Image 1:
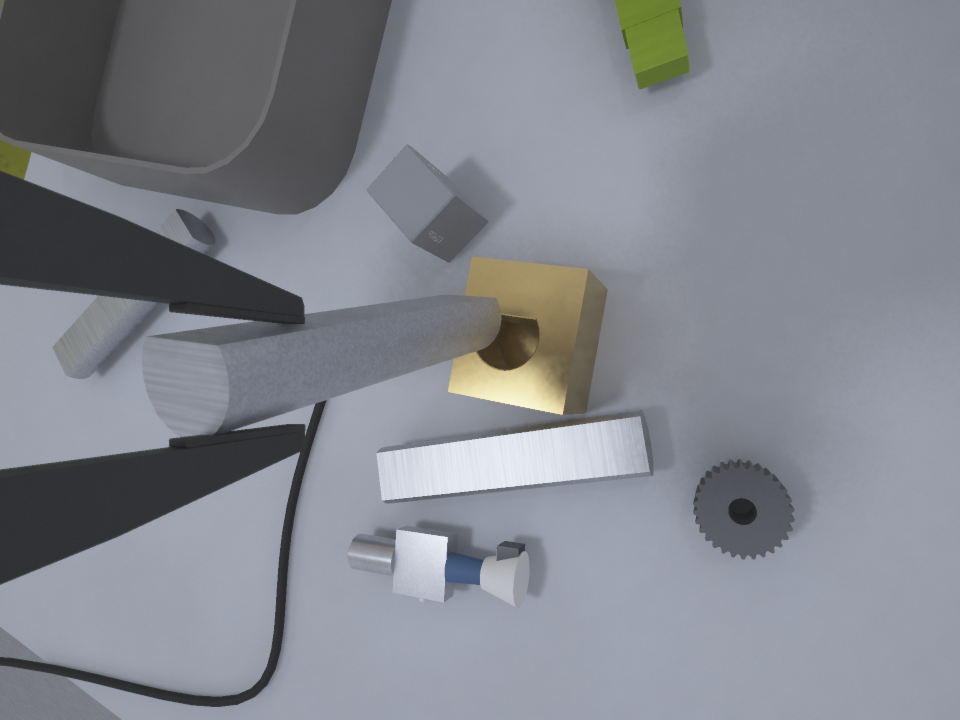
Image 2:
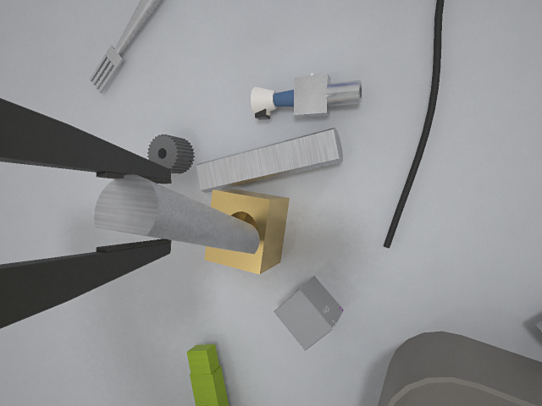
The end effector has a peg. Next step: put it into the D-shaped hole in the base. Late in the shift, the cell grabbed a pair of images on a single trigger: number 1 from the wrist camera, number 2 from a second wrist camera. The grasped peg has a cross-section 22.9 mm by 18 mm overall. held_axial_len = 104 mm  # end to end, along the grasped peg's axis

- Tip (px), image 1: (469, 316)
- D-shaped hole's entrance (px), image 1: (505, 335)
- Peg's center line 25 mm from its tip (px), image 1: (427, 325)
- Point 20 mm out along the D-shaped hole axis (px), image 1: (484, 328)
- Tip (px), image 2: (241, 240)
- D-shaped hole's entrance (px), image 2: (240, 229)
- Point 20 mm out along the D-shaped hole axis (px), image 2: (224, 233)
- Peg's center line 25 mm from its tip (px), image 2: (225, 236)
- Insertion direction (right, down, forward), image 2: [0.39, -0.04, 0.92]
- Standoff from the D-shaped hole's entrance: 13.8 mm
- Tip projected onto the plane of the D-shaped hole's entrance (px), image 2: (251, 237)
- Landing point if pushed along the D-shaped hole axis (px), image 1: (484, 321)

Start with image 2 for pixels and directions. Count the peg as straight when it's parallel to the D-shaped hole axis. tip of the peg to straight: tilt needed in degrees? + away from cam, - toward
-10.4°

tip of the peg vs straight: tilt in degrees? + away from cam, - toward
+10.4°

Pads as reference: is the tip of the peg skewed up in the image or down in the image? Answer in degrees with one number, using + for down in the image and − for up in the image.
10.3

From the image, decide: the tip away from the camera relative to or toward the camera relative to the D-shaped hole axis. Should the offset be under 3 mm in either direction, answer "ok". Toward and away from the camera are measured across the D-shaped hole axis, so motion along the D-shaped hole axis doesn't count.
Toward

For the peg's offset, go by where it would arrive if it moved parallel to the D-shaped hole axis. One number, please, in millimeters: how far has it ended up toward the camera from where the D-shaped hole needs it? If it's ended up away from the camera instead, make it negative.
+6.0 mm

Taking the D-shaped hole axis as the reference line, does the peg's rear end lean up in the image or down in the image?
Up

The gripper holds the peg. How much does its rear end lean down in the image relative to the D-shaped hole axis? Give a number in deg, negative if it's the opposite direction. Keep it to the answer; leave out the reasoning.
-11.2

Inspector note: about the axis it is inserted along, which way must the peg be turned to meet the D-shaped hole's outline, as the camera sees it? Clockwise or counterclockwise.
clockwise
